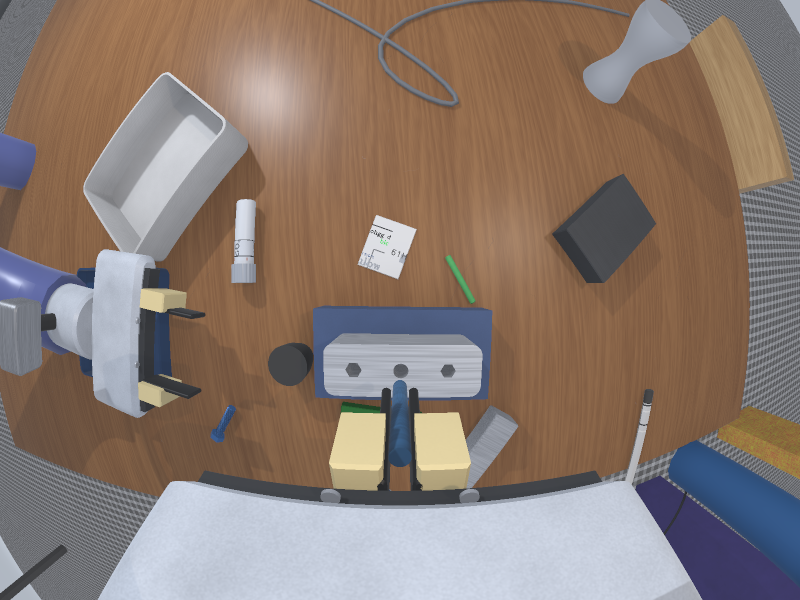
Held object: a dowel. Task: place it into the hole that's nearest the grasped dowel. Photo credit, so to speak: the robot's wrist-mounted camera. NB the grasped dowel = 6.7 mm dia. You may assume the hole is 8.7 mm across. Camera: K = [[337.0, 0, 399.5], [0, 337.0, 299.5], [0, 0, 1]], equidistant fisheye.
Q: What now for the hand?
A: It's lined up and straight, so push it straight in.

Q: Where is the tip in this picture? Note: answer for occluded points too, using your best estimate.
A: (399, 386)

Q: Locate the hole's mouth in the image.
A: (400, 371)

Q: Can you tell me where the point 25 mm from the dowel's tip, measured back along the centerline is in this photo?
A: (399, 404)

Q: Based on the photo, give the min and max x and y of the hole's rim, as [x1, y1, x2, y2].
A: [393, 363, 408, 378]

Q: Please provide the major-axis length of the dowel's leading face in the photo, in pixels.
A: 14 px

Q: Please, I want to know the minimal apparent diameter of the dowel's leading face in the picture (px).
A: 13 px

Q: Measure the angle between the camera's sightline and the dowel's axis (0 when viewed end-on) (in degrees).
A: 17 degrees

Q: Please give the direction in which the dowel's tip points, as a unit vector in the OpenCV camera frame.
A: [0.00, -0.04, 1.00]

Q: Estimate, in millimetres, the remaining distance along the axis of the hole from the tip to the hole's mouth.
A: Hard to tell from nearly end-on: roughly 26 to 47 mm. A look from the side would help.

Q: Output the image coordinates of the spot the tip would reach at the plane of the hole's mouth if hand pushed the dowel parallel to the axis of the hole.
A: (399, 370)

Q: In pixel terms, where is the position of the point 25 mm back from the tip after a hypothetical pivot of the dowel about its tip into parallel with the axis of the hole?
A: (399, 404)

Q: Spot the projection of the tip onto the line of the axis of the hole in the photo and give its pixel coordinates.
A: (400, 387)

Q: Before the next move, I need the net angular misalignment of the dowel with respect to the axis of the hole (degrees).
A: 0 degrees
